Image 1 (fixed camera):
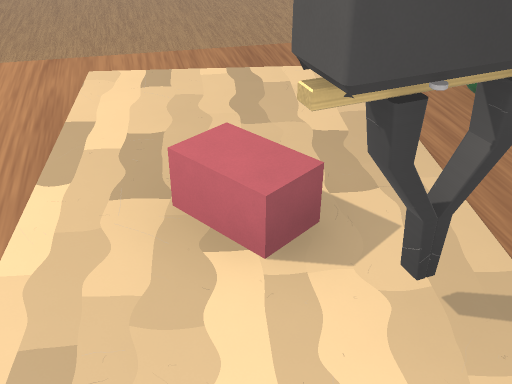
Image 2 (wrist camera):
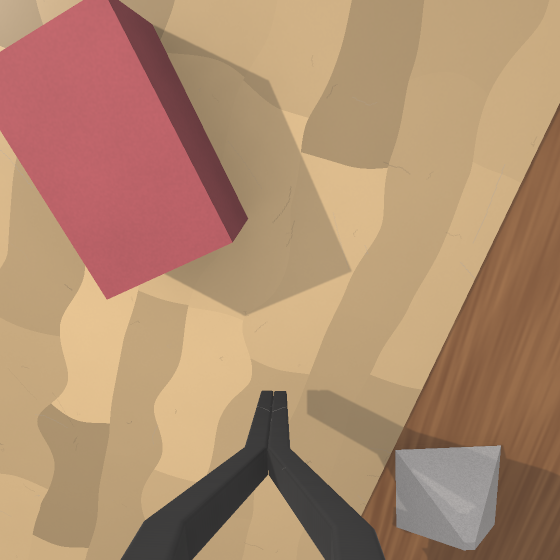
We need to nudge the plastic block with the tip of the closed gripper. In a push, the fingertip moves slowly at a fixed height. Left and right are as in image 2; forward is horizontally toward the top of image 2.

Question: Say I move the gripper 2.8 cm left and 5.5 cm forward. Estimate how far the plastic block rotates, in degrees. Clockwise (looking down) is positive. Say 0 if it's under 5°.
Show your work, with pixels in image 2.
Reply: The push goes from [274, 404] to [177, 238].
In image 2, it goes mostly up.
The center of mass is at [130, 158].
The push's line passes through the center of mass.
Pushing up, through the center of mass, slides it with almost no turn.
Answer: 0
